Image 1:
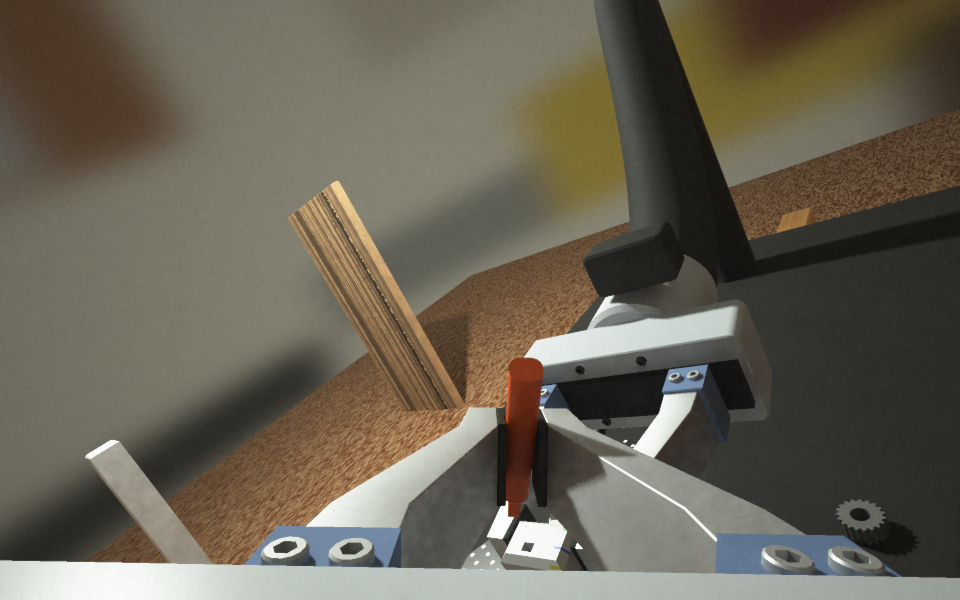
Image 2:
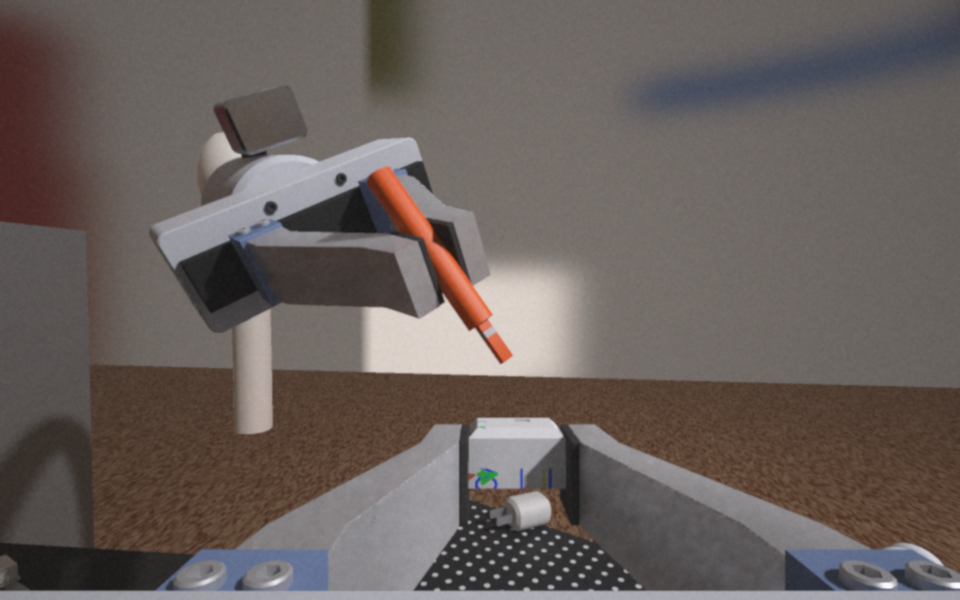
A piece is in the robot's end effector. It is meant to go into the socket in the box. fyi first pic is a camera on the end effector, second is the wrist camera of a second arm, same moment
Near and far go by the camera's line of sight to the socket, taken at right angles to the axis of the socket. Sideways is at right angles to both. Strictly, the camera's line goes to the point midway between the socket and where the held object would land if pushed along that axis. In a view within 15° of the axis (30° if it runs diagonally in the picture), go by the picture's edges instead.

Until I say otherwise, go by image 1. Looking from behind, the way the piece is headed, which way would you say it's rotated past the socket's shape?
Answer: Counterclockwise.
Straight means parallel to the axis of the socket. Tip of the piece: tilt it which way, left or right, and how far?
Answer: 18.0° to the right
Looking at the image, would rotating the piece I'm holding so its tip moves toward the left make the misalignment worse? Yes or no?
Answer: Yes
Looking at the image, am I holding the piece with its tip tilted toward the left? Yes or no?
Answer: Yes
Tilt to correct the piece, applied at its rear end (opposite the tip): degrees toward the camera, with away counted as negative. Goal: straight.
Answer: -30.5°
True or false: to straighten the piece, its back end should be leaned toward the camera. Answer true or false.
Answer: false
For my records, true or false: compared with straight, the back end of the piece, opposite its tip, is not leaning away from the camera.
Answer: True
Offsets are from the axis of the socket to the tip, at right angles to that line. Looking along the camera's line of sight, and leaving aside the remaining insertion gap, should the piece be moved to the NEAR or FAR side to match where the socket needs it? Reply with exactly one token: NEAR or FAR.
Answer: FAR
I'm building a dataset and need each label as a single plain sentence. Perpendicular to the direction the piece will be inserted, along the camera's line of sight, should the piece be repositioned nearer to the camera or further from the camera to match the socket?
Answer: It should be repositioned further from the camera.
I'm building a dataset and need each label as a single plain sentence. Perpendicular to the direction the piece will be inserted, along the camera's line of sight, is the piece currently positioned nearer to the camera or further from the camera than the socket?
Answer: It is positioned nearer to the camera.
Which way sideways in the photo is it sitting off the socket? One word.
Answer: right
